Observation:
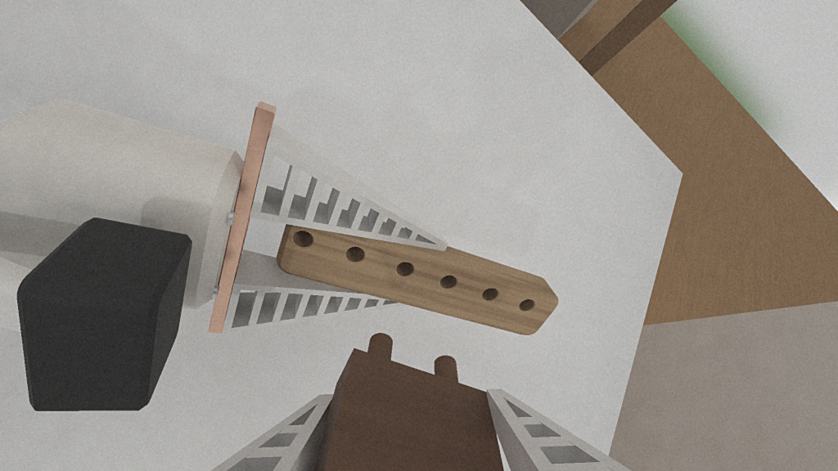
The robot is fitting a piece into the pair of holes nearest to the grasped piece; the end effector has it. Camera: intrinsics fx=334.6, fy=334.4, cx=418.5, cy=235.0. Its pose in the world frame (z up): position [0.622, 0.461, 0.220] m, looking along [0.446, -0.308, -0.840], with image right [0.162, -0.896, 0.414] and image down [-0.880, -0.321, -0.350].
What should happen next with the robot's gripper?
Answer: Tilt the piece's back end 7° right and 5° away from the camera, pivoting on its tip. Move the piece 11 mm right and 9 mm away from the camera. Then guide it straight in.

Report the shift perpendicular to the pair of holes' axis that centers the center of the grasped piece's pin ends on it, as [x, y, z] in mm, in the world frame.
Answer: [-1.2, -14.0, -1.6]

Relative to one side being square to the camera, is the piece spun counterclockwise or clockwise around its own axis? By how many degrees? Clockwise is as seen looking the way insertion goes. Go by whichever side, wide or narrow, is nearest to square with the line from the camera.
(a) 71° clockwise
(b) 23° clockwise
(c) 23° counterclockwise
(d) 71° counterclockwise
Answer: b

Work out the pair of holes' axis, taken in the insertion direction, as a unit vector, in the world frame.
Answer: [0.80, 0.00, -0.60]

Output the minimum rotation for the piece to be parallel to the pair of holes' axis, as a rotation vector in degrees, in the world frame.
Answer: [5, 0, 6]

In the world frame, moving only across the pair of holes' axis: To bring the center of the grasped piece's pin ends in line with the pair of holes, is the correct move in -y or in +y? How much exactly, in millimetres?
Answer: 14 mm -y

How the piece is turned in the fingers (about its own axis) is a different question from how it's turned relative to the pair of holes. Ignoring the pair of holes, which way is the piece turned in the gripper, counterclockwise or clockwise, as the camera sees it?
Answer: It's turned clockwise in the gripper.

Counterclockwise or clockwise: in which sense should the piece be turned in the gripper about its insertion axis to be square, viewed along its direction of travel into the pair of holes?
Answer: Counterclockwise
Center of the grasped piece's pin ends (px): [413, 351]
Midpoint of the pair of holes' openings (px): [427, 276]
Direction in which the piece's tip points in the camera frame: [0.01, -0.45, 0.90]
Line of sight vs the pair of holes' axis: 38°
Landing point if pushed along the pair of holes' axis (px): [402, 264]
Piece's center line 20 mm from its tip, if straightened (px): [421, 407]
